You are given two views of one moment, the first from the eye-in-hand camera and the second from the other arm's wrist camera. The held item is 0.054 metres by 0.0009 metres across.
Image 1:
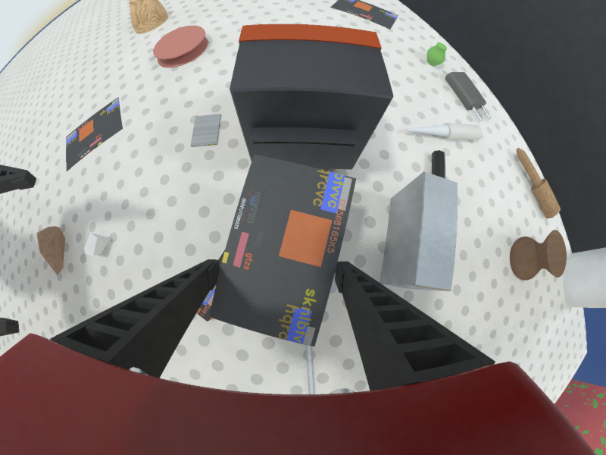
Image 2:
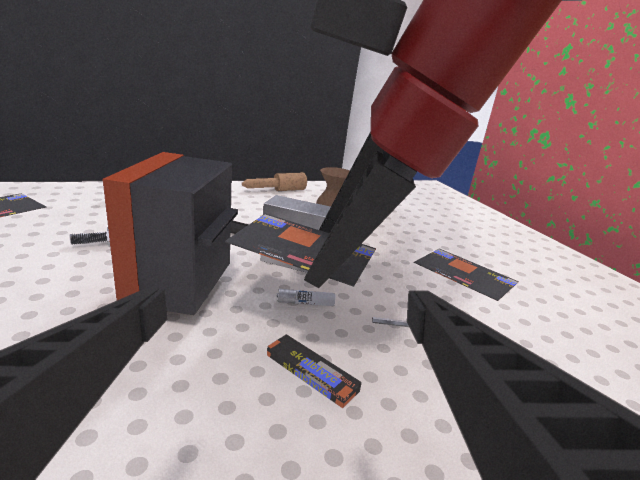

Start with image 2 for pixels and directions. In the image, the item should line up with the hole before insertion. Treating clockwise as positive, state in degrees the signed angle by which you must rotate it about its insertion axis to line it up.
+2°

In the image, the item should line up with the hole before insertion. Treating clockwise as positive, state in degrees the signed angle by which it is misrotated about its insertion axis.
-2°

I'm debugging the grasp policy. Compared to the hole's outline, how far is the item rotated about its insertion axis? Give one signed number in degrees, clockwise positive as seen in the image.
-2°

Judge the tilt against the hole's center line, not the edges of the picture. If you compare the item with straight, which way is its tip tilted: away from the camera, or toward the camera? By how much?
Away from the camera, 12 degrees

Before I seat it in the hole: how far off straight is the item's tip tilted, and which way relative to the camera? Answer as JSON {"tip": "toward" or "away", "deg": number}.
{"tip": "away", "deg": 12}

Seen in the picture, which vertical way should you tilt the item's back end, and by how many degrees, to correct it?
Up, 9°

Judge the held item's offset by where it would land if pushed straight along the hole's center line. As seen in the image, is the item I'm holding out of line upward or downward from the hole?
upward

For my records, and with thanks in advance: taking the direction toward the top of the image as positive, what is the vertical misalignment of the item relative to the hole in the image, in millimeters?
+1.8 mm

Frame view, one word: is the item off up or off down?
up
